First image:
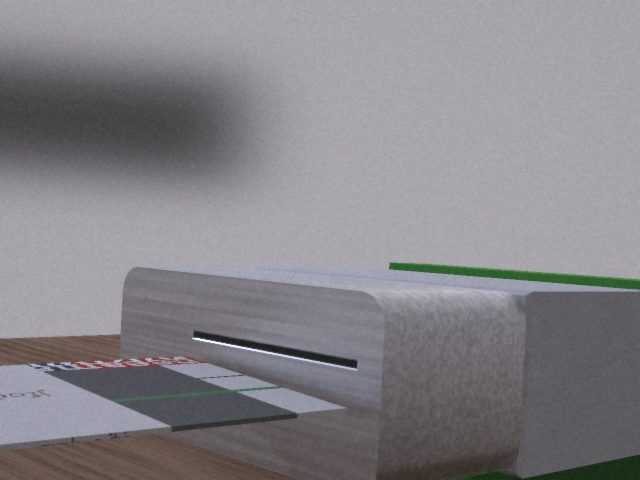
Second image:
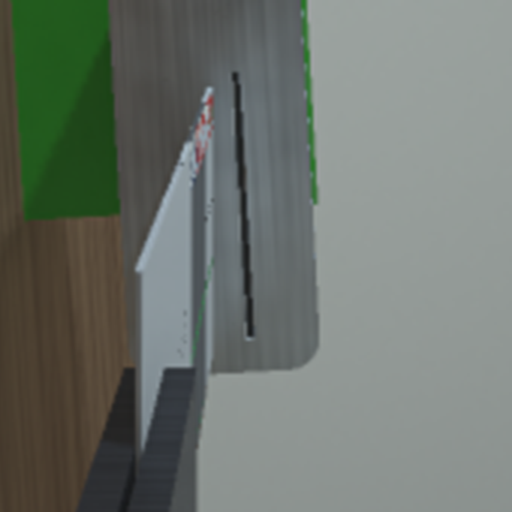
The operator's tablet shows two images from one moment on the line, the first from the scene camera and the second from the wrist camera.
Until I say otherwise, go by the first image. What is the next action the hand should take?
Twist the held plastic card 3° anticlockwise, as seen from its rear end. Shift the held plastic card 6.9 mm toward the top of the picture and 0.7 mm away from the viewer. Then slide it straight in.
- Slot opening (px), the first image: [266, 348]
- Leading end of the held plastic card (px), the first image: [259, 381]
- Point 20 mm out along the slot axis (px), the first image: [187, 351]
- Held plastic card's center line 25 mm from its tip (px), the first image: [156, 389]
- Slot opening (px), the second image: [243, 205]
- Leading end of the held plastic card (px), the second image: [209, 221]
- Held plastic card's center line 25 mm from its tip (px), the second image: [197, 275]
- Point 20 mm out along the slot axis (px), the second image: [237, 245]
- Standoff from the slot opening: 2.9 mm
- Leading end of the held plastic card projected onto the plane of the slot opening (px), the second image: [211, 216]
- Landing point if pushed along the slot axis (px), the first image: [270, 380]
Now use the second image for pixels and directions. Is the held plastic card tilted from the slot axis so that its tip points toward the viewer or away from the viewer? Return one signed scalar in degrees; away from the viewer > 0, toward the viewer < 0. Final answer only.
0
